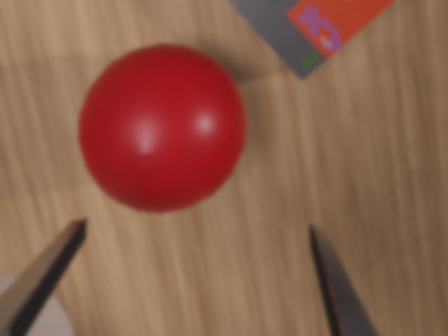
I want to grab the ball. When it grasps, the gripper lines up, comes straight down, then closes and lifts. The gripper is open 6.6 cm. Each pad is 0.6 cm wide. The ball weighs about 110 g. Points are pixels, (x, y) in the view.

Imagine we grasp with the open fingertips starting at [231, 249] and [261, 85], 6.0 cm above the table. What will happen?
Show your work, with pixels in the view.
Way in: clear.
Between the pads: nothing. They close 0.8 cm to the side of it.
Answer: The fingers miss it, and close on air.
